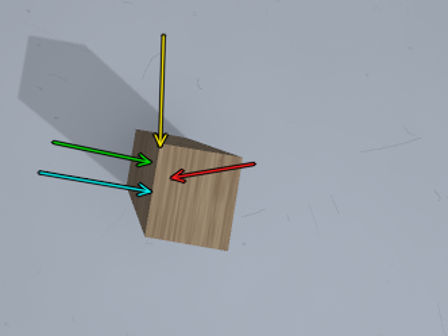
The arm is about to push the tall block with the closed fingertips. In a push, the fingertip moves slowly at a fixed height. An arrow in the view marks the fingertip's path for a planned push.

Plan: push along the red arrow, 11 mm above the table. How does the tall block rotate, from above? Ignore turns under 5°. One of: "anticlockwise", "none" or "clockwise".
clockwise
